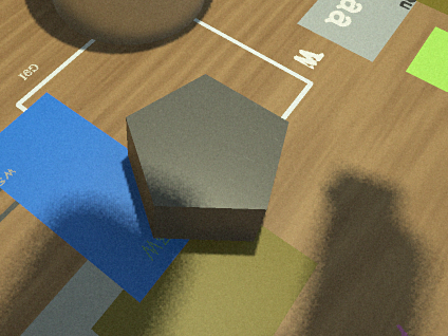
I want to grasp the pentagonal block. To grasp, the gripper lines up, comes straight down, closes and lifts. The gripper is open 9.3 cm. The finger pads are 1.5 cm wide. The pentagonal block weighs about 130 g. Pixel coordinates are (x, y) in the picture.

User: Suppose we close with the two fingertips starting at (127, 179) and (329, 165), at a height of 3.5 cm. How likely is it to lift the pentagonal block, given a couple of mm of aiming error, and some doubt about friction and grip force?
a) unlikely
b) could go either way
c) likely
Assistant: b
